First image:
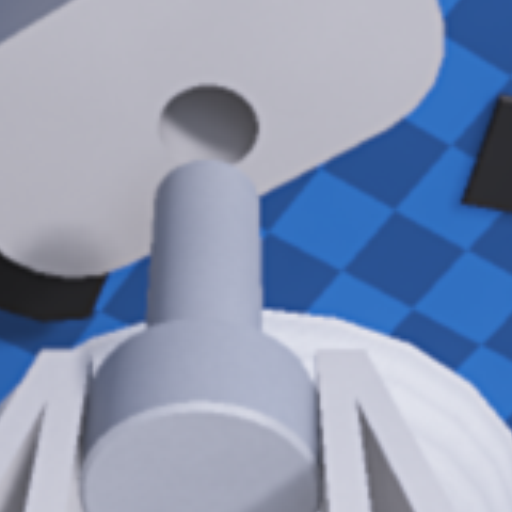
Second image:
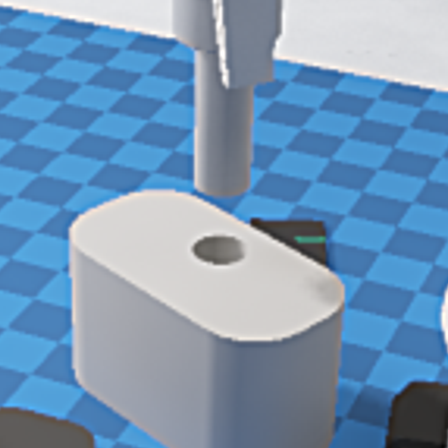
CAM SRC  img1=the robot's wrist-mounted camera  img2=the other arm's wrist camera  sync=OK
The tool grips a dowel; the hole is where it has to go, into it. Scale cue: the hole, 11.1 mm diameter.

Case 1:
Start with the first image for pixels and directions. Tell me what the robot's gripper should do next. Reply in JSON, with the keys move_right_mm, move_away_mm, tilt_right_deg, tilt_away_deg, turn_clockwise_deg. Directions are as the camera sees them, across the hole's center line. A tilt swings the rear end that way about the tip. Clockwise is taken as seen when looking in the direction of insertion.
{"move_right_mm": 0.0, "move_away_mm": 0.0, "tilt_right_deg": 0, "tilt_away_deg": 0, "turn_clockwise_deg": 0}
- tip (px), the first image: (206, 203)
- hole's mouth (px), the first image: (208, 128)
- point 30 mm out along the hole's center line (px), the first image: (204, 298)
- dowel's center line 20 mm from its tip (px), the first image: (204, 329)
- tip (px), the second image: (222, 183)
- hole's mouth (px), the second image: (220, 249)
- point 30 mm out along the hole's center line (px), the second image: (224, 107)
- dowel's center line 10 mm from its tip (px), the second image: (223, 134)
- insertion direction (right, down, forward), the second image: [-0.02, 0.81, 0.59]
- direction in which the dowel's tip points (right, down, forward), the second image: [-0.02, 0.81, 0.59]
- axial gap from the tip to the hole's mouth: 0.0145 m
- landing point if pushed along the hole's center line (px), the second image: (220, 249)
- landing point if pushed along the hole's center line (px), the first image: (208, 128)

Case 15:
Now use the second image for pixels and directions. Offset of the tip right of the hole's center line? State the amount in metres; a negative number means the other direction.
0.0000
